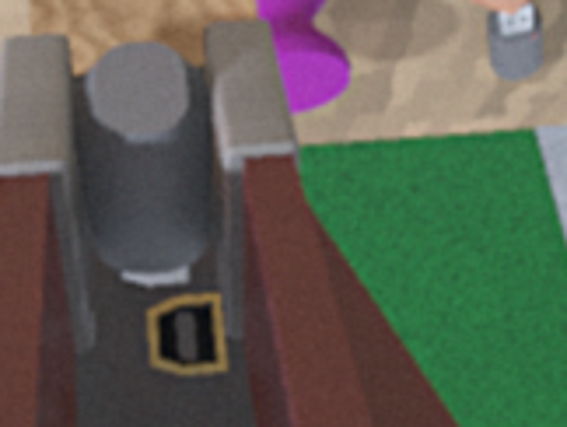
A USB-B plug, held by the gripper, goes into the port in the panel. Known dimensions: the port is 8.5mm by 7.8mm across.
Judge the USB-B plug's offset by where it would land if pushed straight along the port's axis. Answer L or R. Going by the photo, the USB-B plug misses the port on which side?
L
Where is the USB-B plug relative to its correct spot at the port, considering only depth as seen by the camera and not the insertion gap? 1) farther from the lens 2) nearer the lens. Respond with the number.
1
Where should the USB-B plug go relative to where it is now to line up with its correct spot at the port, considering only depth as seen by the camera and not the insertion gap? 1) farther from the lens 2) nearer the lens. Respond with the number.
2
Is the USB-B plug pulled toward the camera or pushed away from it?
pushed
